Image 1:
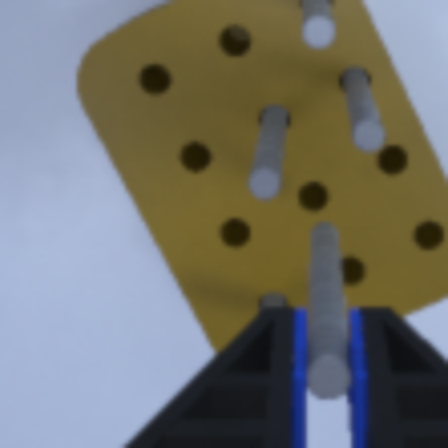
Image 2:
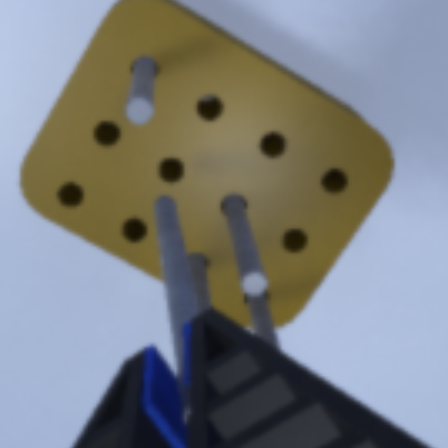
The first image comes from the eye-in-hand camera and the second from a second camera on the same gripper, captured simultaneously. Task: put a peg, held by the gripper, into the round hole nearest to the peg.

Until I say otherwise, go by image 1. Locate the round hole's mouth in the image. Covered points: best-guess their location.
(313, 196)

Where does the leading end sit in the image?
(324, 235)

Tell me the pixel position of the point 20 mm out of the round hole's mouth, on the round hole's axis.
(313, 227)

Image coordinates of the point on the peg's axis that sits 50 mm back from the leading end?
(326, 316)

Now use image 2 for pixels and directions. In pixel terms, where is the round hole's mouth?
(171, 170)

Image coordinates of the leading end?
(164, 205)

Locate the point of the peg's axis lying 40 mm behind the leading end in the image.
(180, 296)

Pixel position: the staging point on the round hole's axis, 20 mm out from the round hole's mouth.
(172, 194)

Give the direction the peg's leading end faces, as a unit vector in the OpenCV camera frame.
[-0.09, -0.34, 0.94]

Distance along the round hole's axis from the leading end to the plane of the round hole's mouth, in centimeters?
Hard to tell from this far: about 1.50 to 3.70 cm. A closer look would help.

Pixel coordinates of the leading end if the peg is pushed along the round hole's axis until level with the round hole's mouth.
(164, 174)

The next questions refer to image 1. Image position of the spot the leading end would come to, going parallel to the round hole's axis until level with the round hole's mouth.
(322, 197)

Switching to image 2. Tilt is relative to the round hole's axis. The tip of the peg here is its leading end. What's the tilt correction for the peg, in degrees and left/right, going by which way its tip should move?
4° right

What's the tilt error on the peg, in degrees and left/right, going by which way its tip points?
4° left

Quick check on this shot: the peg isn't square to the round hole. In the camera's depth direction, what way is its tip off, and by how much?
Toward the camera, 5°

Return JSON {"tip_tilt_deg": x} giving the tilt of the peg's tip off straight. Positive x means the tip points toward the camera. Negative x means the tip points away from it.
{"tip_tilt_deg": 5}

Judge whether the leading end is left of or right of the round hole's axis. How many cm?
Left, 0.19 cm

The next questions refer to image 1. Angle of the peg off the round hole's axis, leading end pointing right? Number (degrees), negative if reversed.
0
